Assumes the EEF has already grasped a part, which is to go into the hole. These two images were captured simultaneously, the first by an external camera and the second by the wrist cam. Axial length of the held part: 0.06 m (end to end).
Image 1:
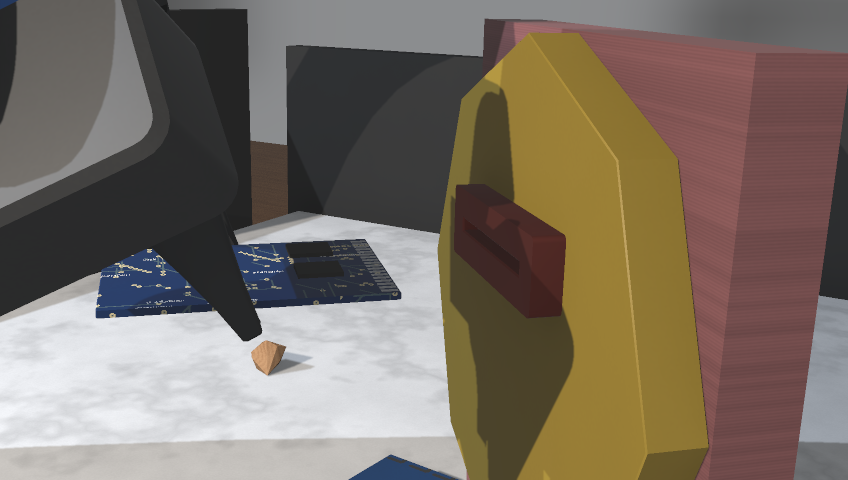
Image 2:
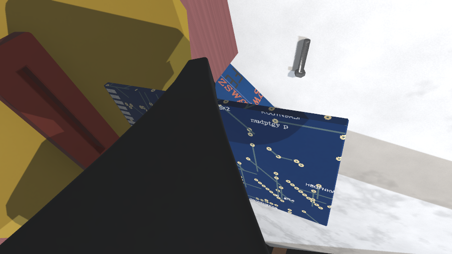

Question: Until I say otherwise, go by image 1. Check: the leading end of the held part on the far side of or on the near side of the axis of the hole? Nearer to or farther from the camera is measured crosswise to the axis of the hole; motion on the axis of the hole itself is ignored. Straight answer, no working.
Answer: Far side

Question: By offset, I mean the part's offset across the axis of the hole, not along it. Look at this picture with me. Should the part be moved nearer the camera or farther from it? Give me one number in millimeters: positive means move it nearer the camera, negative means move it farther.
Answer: +8.0 mm

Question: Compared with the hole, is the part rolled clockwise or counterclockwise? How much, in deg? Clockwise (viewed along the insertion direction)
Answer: Clockwise, 2.6 degrees

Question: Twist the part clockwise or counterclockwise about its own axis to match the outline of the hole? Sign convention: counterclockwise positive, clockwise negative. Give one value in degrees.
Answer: 2.6

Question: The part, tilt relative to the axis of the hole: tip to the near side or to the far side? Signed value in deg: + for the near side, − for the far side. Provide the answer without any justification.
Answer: -0.1

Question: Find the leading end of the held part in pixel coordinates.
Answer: (382, 266)

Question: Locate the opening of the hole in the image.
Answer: (488, 244)

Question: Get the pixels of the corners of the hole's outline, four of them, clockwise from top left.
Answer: (463, 218), (518, 262), (518, 276), (462, 229)

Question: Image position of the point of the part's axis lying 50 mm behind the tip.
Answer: (151, 279)

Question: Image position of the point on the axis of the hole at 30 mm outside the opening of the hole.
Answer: (356, 250)

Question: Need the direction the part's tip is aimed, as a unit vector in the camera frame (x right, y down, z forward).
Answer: [0.97, -0.05, 0.25]

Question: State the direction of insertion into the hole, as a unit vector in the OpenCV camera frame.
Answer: [0.97, -0.04, 0.25]

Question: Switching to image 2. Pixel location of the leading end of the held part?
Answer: (137, 131)

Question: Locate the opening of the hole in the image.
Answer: (69, 117)

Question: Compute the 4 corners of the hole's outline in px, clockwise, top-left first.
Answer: (17, 72), (26, 66), (106, 148), (100, 154)

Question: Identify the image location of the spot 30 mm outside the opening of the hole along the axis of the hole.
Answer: (129, 135)

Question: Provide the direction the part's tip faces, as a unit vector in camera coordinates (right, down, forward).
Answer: [-0.87, -0.18, 0.46]

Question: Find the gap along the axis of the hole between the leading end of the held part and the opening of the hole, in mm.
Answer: 22.8 mm

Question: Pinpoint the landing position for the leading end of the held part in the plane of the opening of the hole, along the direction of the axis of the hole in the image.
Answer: (94, 119)

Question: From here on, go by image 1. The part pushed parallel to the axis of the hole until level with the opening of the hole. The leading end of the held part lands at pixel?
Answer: (478, 261)
